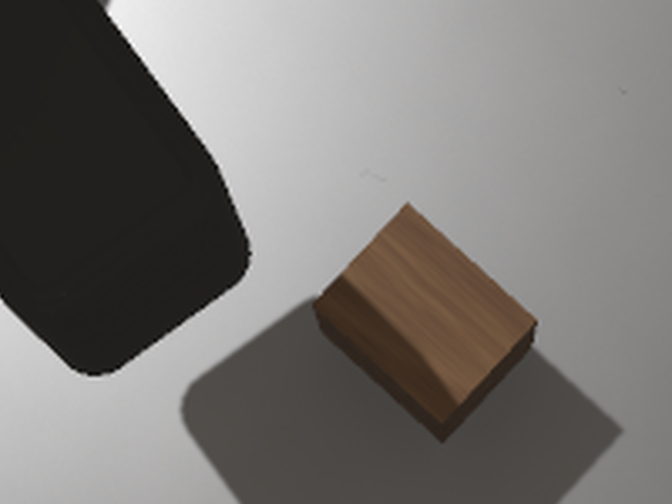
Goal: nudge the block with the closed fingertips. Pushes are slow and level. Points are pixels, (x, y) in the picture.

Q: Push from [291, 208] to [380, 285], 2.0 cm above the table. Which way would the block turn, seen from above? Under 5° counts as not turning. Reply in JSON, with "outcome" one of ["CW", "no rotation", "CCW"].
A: {"outcome": "no rotation"}
